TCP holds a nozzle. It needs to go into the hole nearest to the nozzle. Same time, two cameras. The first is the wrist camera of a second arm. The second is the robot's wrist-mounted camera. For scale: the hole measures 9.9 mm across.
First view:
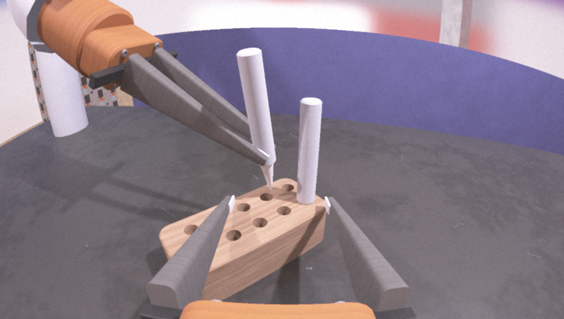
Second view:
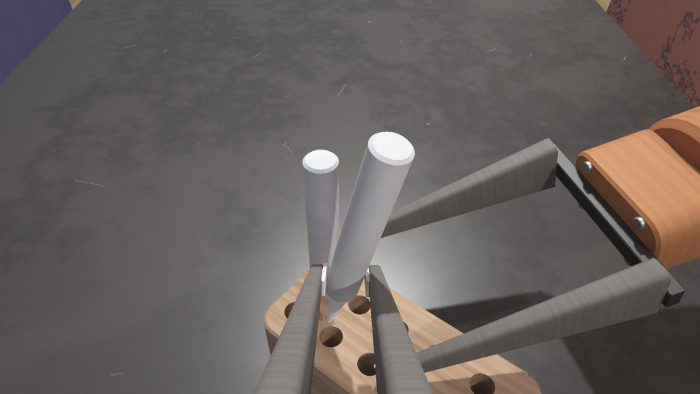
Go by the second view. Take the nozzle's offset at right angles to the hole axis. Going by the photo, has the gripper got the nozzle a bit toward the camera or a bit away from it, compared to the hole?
A bit away from the camera, 3 mm.
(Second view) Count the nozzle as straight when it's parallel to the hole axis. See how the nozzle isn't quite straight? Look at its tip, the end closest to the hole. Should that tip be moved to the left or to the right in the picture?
Right
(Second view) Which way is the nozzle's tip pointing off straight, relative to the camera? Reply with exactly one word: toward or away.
away
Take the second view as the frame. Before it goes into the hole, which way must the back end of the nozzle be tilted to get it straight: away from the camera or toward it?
The back end must be tilted 4° away from the camera.
